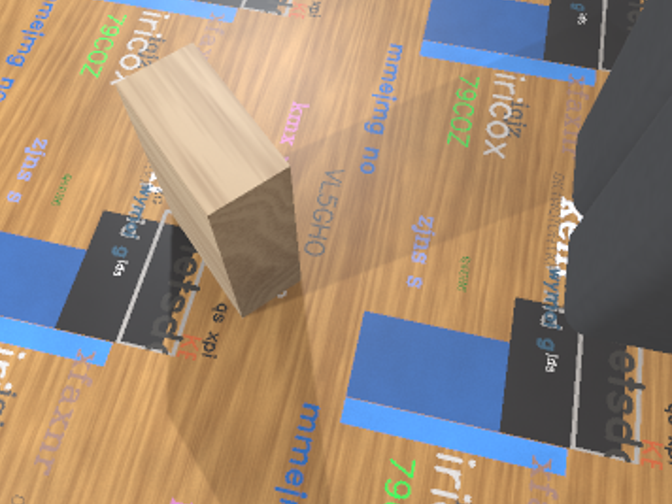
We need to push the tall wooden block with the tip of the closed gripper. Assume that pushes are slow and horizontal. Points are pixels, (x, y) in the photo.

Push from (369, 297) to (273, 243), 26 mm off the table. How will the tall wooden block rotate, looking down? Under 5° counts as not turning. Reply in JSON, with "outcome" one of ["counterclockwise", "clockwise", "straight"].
{"outcome": "straight"}
